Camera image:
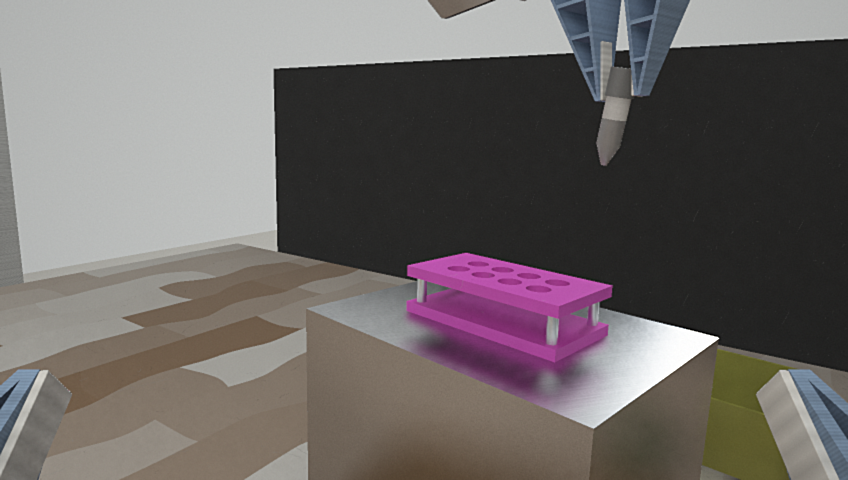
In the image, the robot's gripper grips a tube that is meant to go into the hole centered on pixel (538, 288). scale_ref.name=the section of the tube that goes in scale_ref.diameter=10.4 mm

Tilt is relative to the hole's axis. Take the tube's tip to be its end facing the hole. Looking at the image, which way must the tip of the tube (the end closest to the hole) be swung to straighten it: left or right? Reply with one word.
right
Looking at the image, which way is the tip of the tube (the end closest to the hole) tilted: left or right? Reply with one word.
left
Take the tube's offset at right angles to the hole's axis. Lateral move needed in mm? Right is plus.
-24 mm
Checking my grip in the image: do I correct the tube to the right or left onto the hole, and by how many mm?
Left, 24 mm
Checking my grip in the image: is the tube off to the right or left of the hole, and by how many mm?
Right, 24 mm
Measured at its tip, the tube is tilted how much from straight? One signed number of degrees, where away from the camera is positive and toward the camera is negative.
+6°
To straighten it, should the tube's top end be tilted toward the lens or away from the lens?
Away from the lens, 6 degrees.
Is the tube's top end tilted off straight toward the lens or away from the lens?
Toward the lens, 6 degrees.
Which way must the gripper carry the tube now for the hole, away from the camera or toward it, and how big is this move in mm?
Toward the camera, 25 mm.
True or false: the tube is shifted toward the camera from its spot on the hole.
False
